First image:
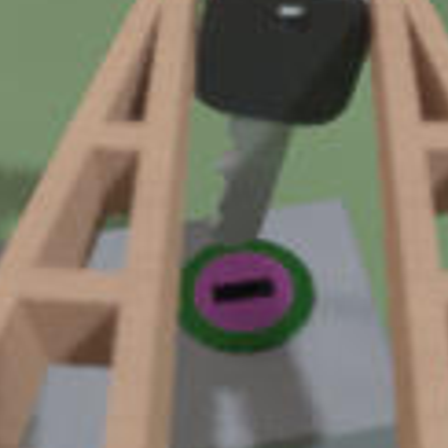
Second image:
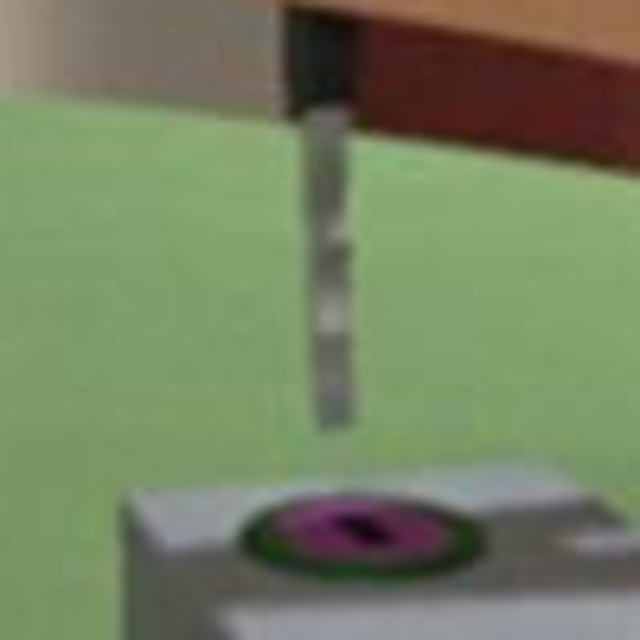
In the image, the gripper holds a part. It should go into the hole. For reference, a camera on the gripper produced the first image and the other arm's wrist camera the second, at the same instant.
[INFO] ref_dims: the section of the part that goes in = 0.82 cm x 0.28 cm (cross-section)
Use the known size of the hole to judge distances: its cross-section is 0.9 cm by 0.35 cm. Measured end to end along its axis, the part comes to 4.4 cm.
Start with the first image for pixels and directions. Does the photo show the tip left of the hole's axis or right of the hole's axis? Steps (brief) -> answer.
Tip at (226, 238), hole at (243, 290)
Gap along the axis ≈ 9.0 mm
Pushed straight in, it lands at (229, 275)
Its miss has a component of 12.1 px left
Scale that way ≈ 6.89 px/mm
Offset = 12.1 / 6.89 = 1.8 mm
Answer: left

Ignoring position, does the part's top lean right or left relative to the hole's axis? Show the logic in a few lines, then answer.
Tip at (226, 238)
30 mm back along its center line: (271, 79)
If it were straight, that would be at (211, 80)
The difference has a component of 59.8 px right
At about 8.42 px/mm, that's 59.8 / 8.42 = 7.1 mm
Its top leans asin(7.1 / 30) = 14° that way, so its tip points left
Answer: right

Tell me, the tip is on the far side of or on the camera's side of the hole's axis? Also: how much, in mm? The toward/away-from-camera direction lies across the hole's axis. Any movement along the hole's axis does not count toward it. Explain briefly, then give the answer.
The first image: tip at (226, 238), hole at (243, 290)
The second image: tip at (335, 429), hole at (362, 529)
Let g be the gap along the axis, d the offset away from the first image's camera, and s the offset to the right in the first image
s ≈ -1.8 mm
In the first image it looks 7.6 mm out along the axis: 0.58 g + 0.82 d + 0.01 s = 7.6
In the second image it looks 7.8 mm out along the axis: 0.95 g - 0.08 d + 0.3 s = 7.8
Solving: g = 9.0 mm, d = 2.9 mm
Answer: 2.9 mm to the far side

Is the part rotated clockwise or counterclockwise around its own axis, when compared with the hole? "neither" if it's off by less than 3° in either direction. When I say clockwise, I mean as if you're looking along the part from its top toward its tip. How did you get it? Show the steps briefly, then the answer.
Across its tip, its midline runs from (217, 236) to (235, 239)
Matched to the hole, that would run from (217, 238) to (234, 238)
So it's rolled about 11° clockwise
Answer: clockwise

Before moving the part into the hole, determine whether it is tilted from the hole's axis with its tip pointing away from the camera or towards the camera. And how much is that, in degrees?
1° towards
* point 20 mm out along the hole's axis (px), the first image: (236, 202)
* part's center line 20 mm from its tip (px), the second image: (324, 178)
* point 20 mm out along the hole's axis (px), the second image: (370, 288)
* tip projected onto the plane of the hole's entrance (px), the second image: (333, 538)

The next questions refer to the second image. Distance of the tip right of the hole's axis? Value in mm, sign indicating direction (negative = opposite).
-2.4

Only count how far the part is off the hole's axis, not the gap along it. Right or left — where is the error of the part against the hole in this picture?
Left
